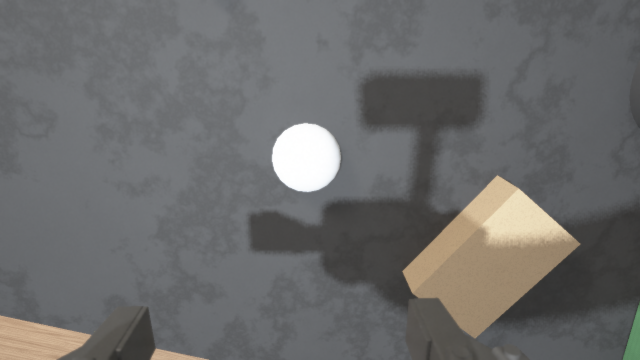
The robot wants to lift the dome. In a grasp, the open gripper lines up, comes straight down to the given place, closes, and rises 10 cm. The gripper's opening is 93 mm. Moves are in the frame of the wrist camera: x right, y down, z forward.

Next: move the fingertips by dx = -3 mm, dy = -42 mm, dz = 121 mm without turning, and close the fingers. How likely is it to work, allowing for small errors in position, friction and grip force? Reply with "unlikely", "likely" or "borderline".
unlikely
